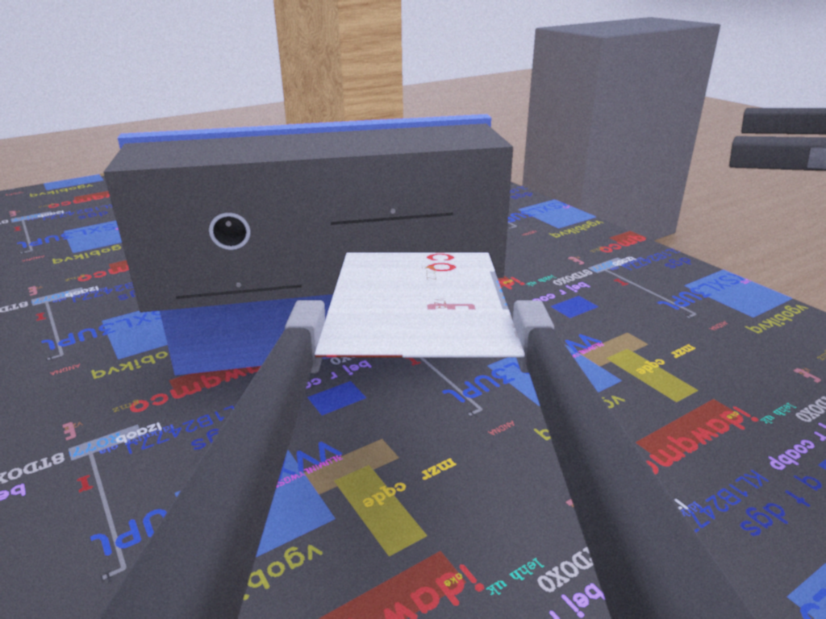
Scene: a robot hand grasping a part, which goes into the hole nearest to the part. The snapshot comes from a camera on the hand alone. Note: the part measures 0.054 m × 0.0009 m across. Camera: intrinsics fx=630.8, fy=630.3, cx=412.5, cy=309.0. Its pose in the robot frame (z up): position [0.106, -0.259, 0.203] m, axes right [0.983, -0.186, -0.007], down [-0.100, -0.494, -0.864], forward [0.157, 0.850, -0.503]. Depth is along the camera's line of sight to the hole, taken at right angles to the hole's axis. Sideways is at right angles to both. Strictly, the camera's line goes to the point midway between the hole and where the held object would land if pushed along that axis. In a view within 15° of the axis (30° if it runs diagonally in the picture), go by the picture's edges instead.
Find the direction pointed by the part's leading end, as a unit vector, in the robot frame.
[0.18, 0.97, -0.13]
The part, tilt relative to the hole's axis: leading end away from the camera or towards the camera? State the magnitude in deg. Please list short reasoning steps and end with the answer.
Leading end at [417, 254]
50 mm back along its center line: [418, 303]
If it were straight, that would be at [447, 320]
The difference has a component of 25.1 px towards the camera
At about 2.68 px/mm, that's 25.1 / 2.68 = 9.4 mm
Its rear end leans asin(9.4 / 50) = 11° that way, so its leading end points away from the camera
Answer: away, 11°
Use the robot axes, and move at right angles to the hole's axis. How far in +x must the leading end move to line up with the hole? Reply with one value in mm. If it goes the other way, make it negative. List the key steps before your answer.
Move right ≈ -3.3 mm, along [0.93, 0.00, 0.36]
Move away from the camera ≈ 0.6 mm, along [0.36, 0.00, -0.93]
x: -3.3 × 0.93 + 0.6 × 0.36 = -2.9 mm
Answer: -2.9
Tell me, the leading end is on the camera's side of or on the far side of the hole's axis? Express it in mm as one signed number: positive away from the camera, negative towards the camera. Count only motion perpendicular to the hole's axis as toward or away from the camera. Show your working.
Leading end at [417, 254], hole at [393, 218]
Gap along the axis ≈ 41.5 mm
Pushed straight in, it lands at [399, 214]
Its miss has a component of 1.2 px towards the camera
Scale that way ≈ 2.11 px/mm
Offset = 1.2 / 2.11 = 0.6 mm
Answer: -0.6
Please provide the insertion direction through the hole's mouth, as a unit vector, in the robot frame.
[0.00, 1.00, 0.00]
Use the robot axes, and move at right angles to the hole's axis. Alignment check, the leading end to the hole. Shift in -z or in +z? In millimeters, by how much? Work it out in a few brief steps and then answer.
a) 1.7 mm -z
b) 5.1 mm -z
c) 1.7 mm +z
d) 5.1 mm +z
Move right ≈ -3.3 mm, along [0.93, 0.00, 0.36]
Move away from the camera ≈ 0.6 mm, along [0.36, 0.00, -0.93]
z: -3.3 × 0.36 + 0.6 × -0.93 = -1.7 mm
Answer: a
